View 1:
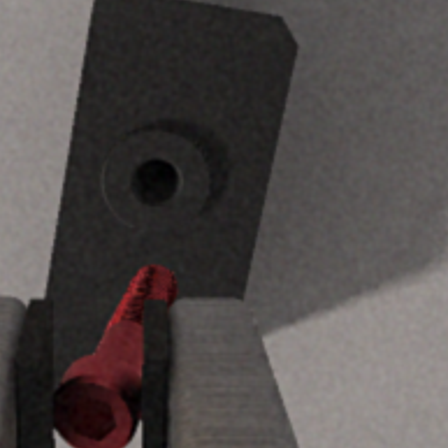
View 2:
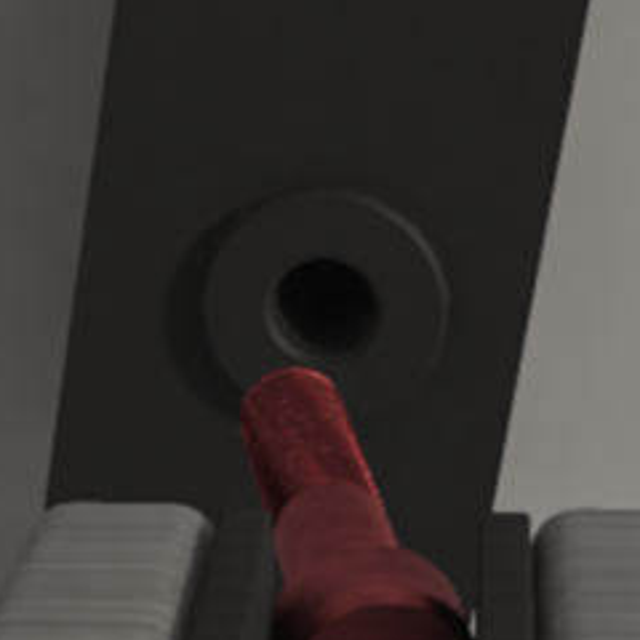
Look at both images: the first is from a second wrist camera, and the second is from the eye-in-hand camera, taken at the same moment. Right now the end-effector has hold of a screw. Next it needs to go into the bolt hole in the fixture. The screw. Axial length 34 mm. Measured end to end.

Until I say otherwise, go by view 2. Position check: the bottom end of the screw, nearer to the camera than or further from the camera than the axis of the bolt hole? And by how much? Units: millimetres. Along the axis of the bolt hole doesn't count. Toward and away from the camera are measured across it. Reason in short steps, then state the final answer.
View 2: tip at (291, 414), bolt hole at (323, 310)
View 1: tip at (156, 284), bolt hole at (156, 182)
Let g be the gap along the axis, d the offset away from view 2's camera, and s the offset to the right in view 2
s ≈ -0.5 mm
In view 2 it looks 6.1 mm out along the axis: 0.34 g + 0.94 d = 6.1
In view 1 it looks 13.1 mm out along the axis: 0.33 g - 0.91 d - 0.24 s = 13.1
Solving: g = 28.7 mm, d = -3.9 mm
Final answer: nearer, 3.9 mm
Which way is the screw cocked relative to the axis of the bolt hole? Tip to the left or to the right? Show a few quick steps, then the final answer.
Tip at (291, 414)
20 mm back along its center line: (340, 561)
If it were straight, that would be at (257, 564)
The difference has a component of 80.3 px to the right
At about 20.28 px/mm, that's 80.3 / 20.28 = 4.0 mm
Its rear end leans asin(4.0 / 20) = 12° that way, so its tip points to the left
Final answer: left
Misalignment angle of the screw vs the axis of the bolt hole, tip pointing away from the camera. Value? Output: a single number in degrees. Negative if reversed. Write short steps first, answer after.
Tip at (291, 414)
20 mm back along its center line: (340, 561)
If it were straight, that would be at (257, 564)
The difference has a component of 17.7 px nearer to the camera
At about 18.61 px/mm, that's 17.7 / 18.61 = 1.0 mm
Its rear end leans asin(1.0 / 20) = 3° that way, so its tip points further from the camera
Final answer: +3
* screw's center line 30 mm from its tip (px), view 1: (100, 401)
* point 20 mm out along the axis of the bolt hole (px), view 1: (158, 231)
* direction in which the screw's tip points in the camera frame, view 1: [0.21, -0.29, 0.93]
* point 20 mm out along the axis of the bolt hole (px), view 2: (298, 422)
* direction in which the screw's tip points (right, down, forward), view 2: [-0.18, -0.26, 0.95]
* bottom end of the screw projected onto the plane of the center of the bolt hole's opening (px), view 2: (327, 255)
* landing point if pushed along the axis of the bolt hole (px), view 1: (154, 206)
